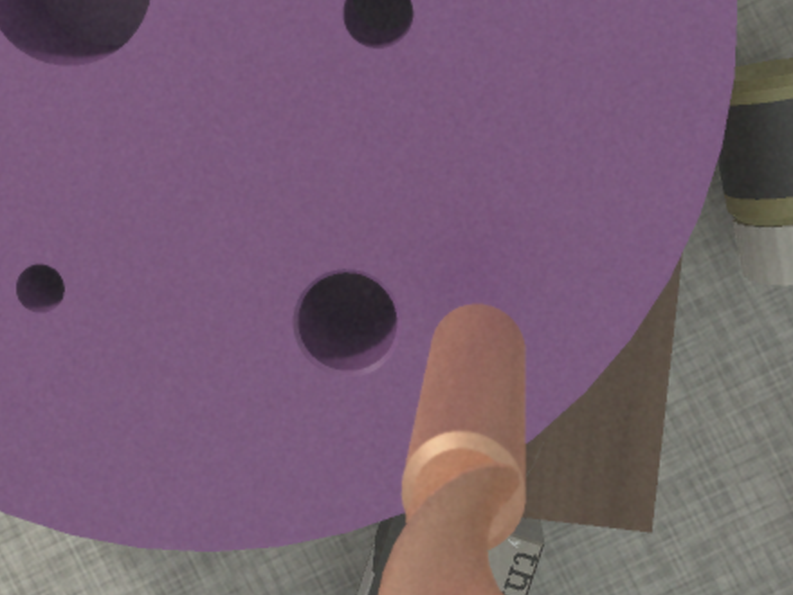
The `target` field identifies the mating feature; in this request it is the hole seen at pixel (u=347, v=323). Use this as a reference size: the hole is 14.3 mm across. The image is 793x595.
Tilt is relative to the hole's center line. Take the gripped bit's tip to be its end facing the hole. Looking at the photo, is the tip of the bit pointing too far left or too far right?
It's pointing too far right.
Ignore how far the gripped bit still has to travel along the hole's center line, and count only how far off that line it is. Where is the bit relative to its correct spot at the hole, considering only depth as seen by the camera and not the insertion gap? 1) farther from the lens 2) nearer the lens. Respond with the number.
2
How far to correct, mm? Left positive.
18.2 mm
